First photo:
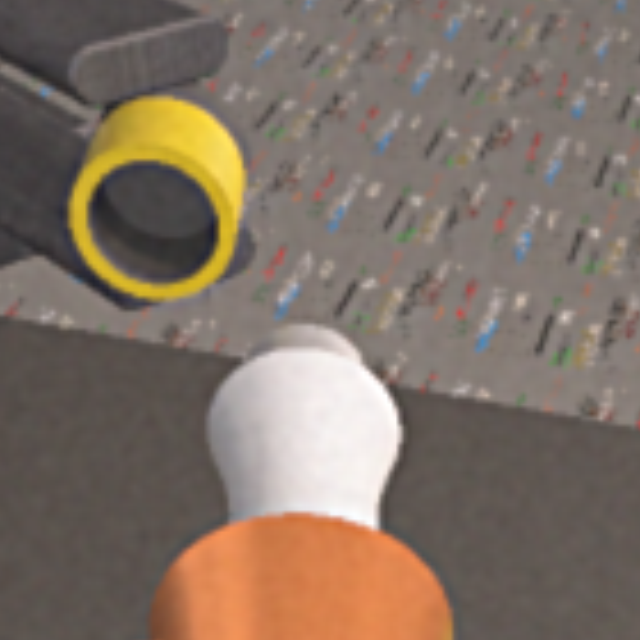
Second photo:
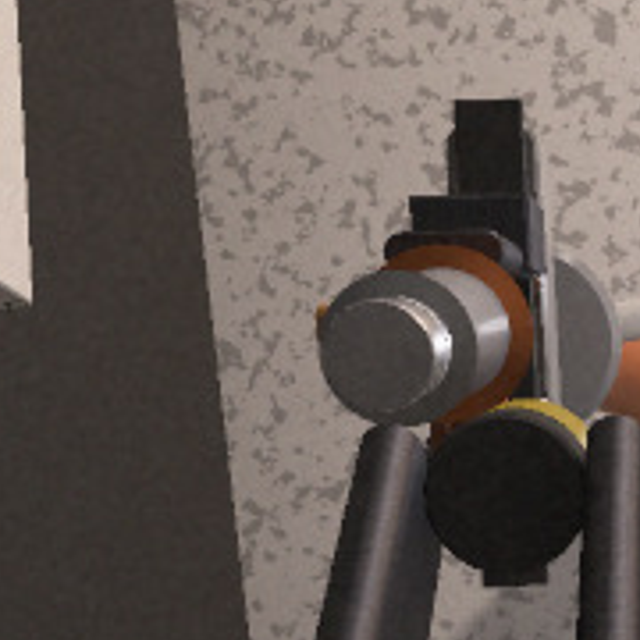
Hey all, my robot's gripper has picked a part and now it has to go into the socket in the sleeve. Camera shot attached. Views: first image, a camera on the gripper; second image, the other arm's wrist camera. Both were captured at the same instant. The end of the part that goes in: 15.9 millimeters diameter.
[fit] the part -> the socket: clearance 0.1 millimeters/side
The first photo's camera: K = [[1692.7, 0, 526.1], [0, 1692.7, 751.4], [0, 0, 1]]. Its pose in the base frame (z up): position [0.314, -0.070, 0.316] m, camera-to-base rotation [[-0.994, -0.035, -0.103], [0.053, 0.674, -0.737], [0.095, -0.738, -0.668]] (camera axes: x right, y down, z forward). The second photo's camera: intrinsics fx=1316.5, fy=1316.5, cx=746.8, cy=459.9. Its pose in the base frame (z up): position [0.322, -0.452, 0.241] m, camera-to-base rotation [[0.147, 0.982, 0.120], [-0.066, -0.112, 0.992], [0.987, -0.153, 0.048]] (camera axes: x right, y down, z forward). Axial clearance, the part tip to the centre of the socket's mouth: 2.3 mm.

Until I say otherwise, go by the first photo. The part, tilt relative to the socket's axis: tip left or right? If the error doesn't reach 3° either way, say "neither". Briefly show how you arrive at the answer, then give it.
Tip at (304, 377)
50 mm back along its center line: (302, 610)
If it were straight, that would be at (284, 603)
The difference has a component of 18.9 px right
At about 9.35 px/mm, that's 18.9 / 9.35 = 2.0 mm
Its rear end leans asin(2.0 / 50) = 2° that way, so its tip points left
=> neither
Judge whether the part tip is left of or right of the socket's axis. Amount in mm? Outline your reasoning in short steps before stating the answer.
Tip at (304, 377), socket at (153, 223)
Gap along the axis ≈ 2.3 mm
Pushed straight in, it lands at (305, 368)
Its miss has a component of 173.9 px right
Scale that way ≈ 8.07 px/mm
Offset = 173.9 / 8.07 = 21.5 mm
=> Right, 21.5 mm
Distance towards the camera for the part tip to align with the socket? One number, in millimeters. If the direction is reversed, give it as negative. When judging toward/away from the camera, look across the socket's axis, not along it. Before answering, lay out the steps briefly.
Tip at (304, 377), socket at (153, 223)
Gap along the axis ≈ 2.3 mm
Pushed straight in, it lands at (305, 368)
Its miss has a component of 108.7 px away from the camera
Scale that way ≈ 7.23 px/mm
Offset = 108.7 / 7.23 = 15.0 mm
=> 15.0
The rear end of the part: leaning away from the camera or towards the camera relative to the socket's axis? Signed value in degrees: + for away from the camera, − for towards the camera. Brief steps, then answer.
Tip at (304, 377)
50 mm back along its center line: (302, 610)
If it were straight, that would be at (284, 603)
The difference has a component of 4.0 px away from the camera
At about 7.52 px/mm, that's 4.0 / 7.52 = 0.5 mm
Its rear end leans asin(0.5 / 50) = 1° that way, so its tip points towards the camera
=> 1
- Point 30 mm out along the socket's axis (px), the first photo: (123, 338)
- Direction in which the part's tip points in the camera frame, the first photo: [-0.09, -0.67, 0.74]
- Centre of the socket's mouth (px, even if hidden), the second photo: (530, 470)
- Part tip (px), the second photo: (378, 356)
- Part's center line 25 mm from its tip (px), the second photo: (412, 345)
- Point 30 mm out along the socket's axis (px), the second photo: (553, 447)
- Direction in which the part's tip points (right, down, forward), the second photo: [0.06, 0.15, -0.99]
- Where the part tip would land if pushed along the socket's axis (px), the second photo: (373, 357)
